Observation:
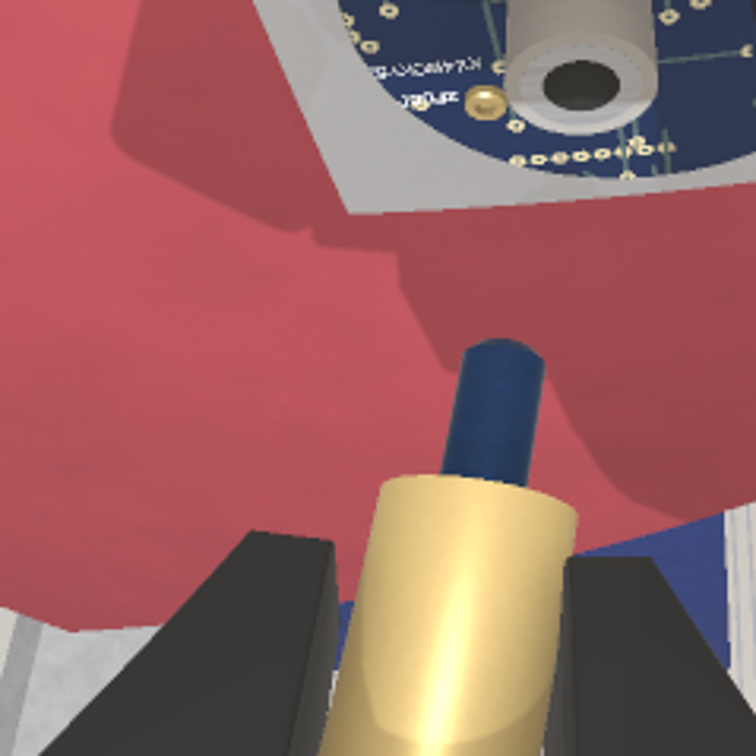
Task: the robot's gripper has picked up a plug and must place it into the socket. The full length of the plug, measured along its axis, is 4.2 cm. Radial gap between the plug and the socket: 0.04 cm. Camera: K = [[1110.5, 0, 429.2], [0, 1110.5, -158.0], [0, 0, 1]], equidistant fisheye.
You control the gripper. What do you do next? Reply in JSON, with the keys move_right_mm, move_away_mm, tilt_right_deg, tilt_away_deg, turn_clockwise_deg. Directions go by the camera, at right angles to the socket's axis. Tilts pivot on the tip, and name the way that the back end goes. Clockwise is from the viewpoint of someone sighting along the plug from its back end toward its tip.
{"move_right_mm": 5.1, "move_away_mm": 0.7, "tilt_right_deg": 6, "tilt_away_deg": -4, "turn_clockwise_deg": 0}
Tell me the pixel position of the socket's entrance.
[581, 86]
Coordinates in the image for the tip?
[506, 350]
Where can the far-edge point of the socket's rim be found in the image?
[580, 111]
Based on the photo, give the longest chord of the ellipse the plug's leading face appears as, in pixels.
58 px
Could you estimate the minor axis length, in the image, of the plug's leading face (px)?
22 px
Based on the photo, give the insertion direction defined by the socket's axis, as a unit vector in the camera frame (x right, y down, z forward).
[0.08, -0.59, 0.80]
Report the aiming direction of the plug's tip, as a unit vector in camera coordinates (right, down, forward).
[0.18, -0.65, 0.74]
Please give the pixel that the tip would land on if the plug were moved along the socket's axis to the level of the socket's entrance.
[516, 80]
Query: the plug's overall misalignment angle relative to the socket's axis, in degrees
8°
